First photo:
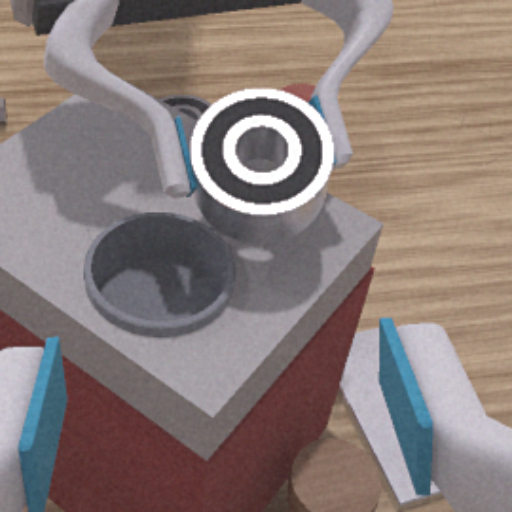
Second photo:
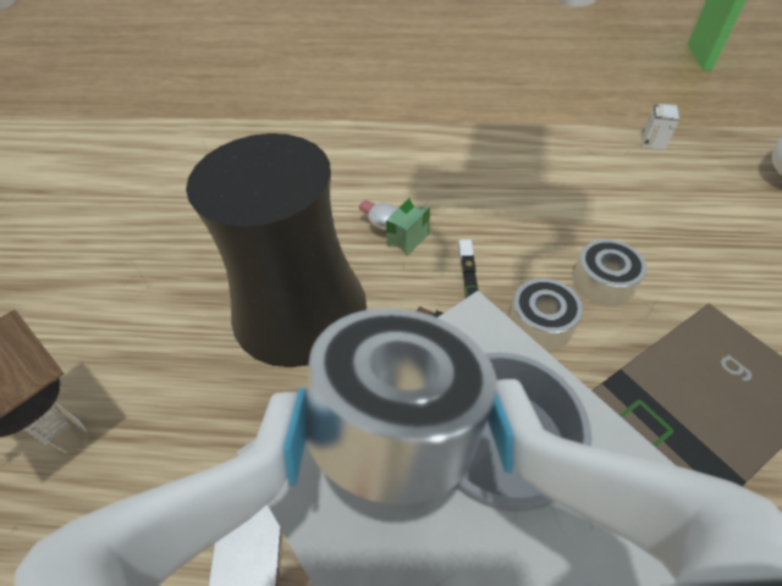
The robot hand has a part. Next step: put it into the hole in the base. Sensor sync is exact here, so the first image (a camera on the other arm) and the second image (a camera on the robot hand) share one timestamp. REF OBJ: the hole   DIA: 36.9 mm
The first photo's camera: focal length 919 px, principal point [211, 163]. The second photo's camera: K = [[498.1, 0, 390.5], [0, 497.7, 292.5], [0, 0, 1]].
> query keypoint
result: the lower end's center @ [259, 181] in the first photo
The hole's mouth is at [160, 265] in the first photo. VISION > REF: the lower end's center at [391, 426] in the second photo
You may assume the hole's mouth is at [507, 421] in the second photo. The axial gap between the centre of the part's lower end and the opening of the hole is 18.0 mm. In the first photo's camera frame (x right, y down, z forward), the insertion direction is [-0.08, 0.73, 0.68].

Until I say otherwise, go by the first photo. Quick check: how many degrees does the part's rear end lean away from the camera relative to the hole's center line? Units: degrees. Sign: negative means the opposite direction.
-19.9
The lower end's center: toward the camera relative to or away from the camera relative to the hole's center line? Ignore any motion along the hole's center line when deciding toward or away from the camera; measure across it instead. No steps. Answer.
away
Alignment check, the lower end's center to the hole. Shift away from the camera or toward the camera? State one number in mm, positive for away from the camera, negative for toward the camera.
-18.0
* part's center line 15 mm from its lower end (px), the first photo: [261, 155]
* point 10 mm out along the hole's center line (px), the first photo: [161, 240]
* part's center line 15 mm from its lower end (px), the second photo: [401, 375]
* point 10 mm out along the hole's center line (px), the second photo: [514, 403]
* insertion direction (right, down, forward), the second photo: [0.03, 0.62, 0.79]
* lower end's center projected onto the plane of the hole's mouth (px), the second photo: [393, 456]
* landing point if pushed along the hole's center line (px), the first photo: [252, 226]
